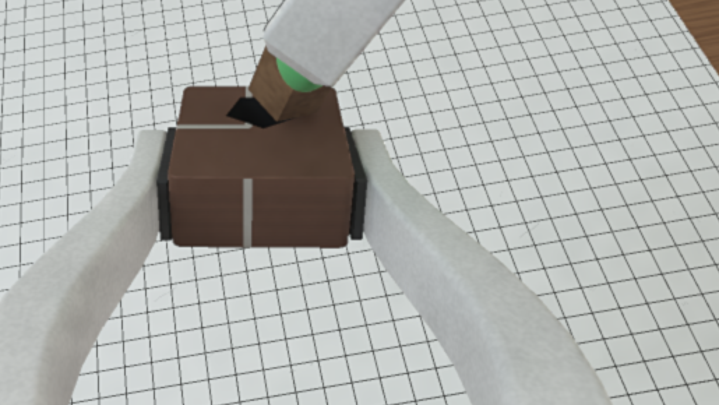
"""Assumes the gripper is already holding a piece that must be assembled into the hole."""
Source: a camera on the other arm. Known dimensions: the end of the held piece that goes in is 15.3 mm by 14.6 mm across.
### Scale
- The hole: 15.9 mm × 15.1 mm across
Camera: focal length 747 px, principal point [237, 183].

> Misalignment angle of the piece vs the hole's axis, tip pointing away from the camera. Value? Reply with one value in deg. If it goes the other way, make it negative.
+26

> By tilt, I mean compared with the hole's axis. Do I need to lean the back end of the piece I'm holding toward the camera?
No.

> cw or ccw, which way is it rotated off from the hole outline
cw

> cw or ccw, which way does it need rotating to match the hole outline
ccw

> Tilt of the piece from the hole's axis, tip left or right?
left

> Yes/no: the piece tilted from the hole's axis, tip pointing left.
yes

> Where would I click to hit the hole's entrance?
[263, 110]

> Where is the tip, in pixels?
[284, 93]

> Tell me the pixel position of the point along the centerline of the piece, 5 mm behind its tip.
[291, 79]

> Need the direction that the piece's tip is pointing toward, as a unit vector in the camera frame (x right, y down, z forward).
[-0.24, 0.50, 0.83]

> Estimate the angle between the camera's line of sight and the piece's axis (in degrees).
41°

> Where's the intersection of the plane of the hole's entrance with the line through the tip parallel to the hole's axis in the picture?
[283, 110]
